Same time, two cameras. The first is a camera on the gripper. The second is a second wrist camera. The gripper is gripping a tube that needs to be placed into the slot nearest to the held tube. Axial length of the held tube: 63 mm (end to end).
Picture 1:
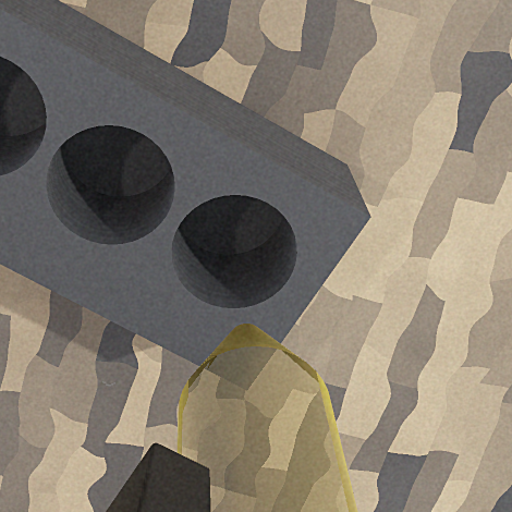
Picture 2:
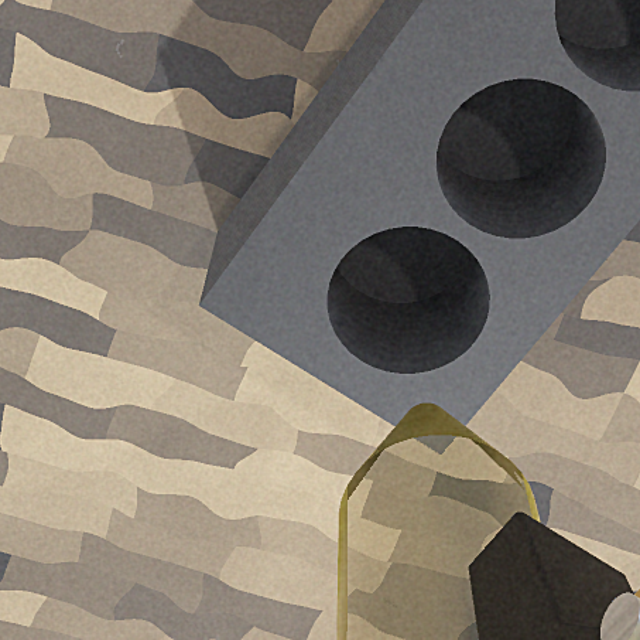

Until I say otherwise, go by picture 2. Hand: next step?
It's lined up and straight, so slide it straight in.
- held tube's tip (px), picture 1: (246, 338)
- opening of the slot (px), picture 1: (234, 252)
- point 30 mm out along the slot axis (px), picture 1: (241, 319)
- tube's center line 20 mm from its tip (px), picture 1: (253, 400)
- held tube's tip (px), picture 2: (426, 421)
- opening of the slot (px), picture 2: (408, 301)
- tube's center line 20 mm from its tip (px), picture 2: (435, 504)
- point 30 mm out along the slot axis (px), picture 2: (417, 389)
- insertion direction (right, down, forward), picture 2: [0.00, -0.32, 0.95]
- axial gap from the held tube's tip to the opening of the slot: 38.3 mm
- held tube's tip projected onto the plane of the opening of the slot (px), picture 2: (412, 304)
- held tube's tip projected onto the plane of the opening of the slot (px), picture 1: (236, 249)
